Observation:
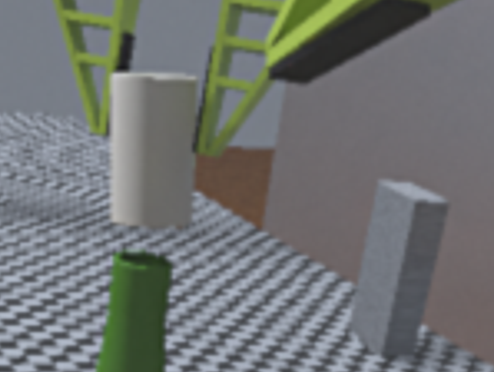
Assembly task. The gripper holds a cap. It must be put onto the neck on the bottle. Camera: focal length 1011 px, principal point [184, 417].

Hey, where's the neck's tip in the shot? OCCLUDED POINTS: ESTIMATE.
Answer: [143, 259]

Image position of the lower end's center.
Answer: [151, 221]

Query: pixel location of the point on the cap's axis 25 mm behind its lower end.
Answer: [154, 98]

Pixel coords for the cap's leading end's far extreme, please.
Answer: [152, 214]

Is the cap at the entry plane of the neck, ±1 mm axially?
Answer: no

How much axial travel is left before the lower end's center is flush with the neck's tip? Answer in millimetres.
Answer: 8.0 mm

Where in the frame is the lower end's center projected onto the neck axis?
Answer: [147, 222]

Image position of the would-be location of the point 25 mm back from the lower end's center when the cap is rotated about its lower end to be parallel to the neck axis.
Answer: [165, 100]

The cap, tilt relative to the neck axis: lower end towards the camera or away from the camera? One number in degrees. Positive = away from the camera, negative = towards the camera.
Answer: -4.0

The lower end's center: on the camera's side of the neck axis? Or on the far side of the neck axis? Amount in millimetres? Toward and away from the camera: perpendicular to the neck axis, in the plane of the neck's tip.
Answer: Unclear from this view: probably between 5.0 mm to the camera's side and 6.0 mm to the far side. A closer look or another angle would help.
